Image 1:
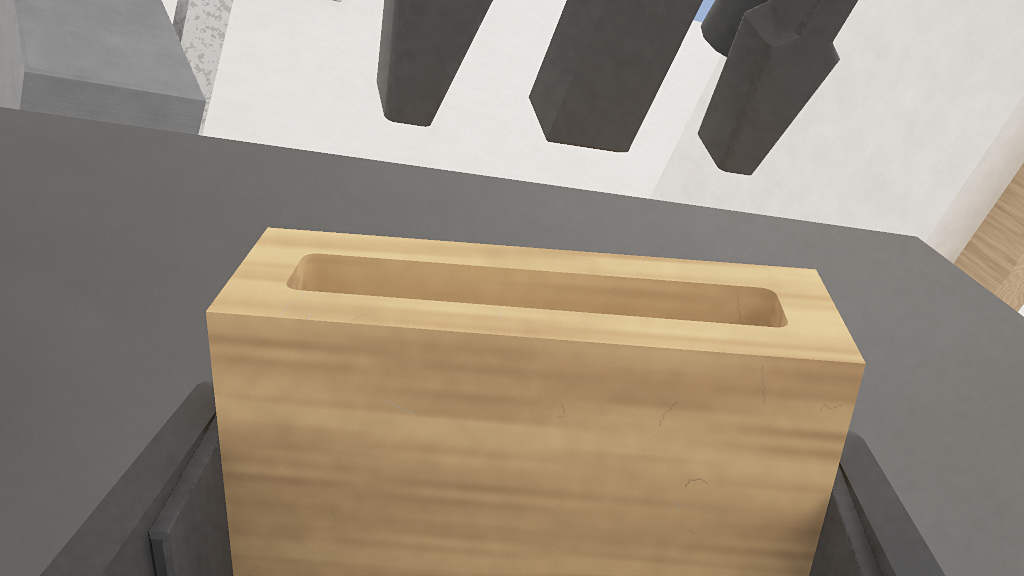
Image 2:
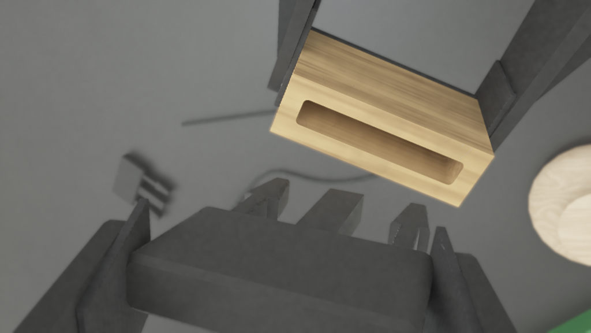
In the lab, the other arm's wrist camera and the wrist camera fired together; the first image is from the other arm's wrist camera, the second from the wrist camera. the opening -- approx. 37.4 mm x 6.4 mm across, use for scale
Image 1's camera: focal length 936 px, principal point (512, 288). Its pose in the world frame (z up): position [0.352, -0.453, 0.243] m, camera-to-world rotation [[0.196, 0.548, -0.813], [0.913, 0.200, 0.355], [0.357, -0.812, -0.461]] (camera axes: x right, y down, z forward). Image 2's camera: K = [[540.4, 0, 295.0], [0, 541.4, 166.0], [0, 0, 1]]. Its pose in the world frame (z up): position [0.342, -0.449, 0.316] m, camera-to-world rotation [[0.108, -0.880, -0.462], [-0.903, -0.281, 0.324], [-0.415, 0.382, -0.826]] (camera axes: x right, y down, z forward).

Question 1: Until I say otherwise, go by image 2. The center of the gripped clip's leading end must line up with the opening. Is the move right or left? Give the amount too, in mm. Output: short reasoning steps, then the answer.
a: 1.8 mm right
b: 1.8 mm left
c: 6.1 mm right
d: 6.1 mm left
Leading end at (346, 203), opening at (379, 143)
Gap along the axis ≈ 9.2 mm
Pushed straight in, it lands at (348, 179)
Its miss has a component of 28.0 px left
Scale that way ≈ 4.56 px/mm
Offset = 28.0 / 4.56 = 6.1 mm
Answer: c

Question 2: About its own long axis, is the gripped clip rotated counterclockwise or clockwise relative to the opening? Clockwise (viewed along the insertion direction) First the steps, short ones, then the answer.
Across its leading end, its midline runs from (273, 189) to (425, 219)
Matched to the opening, that would run from (279, 166) to (416, 243)
So it's rolled about 20° counterclockwise
Answer: Counterclockwise

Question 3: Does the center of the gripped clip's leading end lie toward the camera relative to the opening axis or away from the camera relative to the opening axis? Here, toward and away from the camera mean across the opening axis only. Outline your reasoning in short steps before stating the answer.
Image 2: leading end at (346, 203), opening at (379, 143)
Image 1: leading end at (575, 129), opening at (536, 288)
Let g be the gap along the axis, d the offset away from image 2's camera, and s the offset to the right in image 2
s ≈ -6.1 mm
In image 2 it looks 13.0 mm out along the axis: 0.5 g + 0.86 d + 0.04 s = 13.0
In image 1 it looks 13.4 mm out along the axis: 0.89 g + 0.42 d - 0.16 s = 13.4
Solving: g = 9.2 mm, d = 10.0 mm
Answer: Away

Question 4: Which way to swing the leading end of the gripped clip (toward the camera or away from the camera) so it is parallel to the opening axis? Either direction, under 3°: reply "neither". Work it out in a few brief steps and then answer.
Leading end at (346, 203)
30 mm back along its center line: (302, 259)
If it were straight, that would be at (333, 311)
The difference has a component of 39.9 px toward the camera
At about 4.39 px/mm, that's 39.9 / 4.39 = 9.1 mm
Its rear end leans asin(9.1 / 30) = 18° that way, so its leading end points away from the camera
Answer: Toward

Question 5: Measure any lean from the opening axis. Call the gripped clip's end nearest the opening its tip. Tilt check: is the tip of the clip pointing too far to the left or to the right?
right

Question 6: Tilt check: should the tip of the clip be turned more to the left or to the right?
left

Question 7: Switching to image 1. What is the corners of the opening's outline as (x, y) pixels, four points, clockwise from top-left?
(304, 252), (774, 288), (791, 328), (282, 288)

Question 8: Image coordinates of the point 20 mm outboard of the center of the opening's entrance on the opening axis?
(557, 22)

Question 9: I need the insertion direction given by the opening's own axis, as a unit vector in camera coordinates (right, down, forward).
[-0.06, 0.89, 0.46]

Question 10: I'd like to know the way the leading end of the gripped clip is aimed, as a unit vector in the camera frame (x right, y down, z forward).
[-0.32, 0.71, 0.63]

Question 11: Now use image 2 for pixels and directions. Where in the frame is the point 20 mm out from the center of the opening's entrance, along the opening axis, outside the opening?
(377, 198)

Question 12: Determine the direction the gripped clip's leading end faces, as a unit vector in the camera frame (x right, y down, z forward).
[0.32, -0.23, 0.92]

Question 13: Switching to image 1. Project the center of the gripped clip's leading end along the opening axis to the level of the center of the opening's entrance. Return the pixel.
(566, 230)
